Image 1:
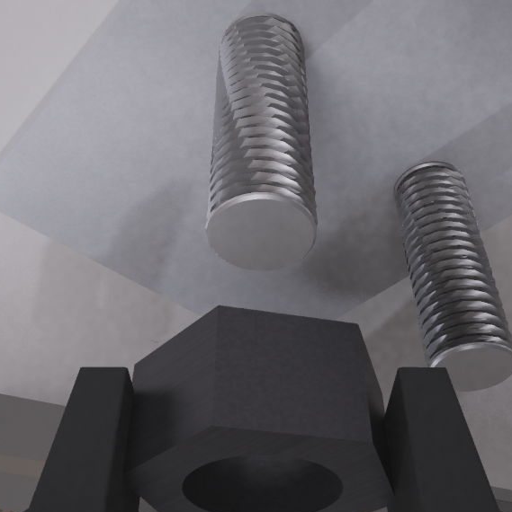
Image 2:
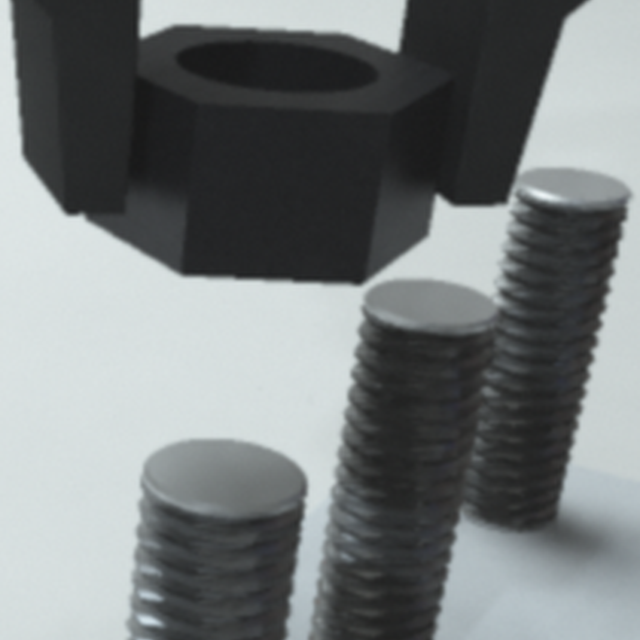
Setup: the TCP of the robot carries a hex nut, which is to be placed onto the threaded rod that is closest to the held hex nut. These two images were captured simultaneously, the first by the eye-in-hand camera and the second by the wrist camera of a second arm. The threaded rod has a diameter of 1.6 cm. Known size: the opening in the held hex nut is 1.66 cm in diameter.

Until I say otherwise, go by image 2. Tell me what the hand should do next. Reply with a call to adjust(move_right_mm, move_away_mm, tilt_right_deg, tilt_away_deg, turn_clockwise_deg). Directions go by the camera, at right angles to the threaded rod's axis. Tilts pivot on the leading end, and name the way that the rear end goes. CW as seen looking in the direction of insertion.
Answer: adjust(0.0, 0.1, 0, 0, 0)
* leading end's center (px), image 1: (261, 377)
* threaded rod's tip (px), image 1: (261, 237)
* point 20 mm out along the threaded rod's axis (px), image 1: (261, 358)
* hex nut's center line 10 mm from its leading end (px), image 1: (262, 457)
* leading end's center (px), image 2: (256, 230)
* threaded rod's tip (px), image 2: (225, 471)
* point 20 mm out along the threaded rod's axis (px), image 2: (252, 259)
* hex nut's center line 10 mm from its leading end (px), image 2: (271, 110)
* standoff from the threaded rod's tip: 22.5 mm
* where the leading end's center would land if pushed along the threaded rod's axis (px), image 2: (226, 471)
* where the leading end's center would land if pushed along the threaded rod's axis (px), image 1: (261, 237)
